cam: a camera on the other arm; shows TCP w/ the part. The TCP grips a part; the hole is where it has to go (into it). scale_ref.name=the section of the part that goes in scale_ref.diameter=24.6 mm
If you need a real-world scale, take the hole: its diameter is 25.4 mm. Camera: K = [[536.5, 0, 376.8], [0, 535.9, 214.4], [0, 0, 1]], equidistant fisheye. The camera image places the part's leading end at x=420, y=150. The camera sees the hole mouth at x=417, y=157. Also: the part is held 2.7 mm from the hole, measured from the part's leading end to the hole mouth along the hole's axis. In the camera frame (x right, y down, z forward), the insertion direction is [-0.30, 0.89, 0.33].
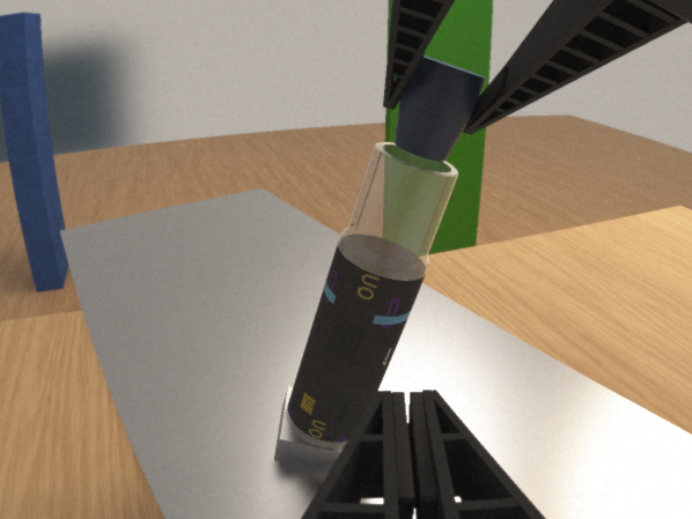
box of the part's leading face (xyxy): [394, 140, 445, 161]
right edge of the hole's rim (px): x=451, y=170
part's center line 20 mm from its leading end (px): x=439, y=96
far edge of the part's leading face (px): x=421, y=145
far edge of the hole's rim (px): x=419, y=151
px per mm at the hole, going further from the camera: 0.6
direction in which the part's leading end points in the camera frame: [-0.30, 0.89, 0.33]
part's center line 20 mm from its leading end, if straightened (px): x=439, y=96
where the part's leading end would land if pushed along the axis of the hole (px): x=417, y=158

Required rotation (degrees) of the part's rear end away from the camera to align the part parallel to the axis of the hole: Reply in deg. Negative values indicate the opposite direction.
0

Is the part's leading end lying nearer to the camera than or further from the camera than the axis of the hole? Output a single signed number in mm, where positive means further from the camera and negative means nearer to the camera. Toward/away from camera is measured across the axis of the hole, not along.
0.0
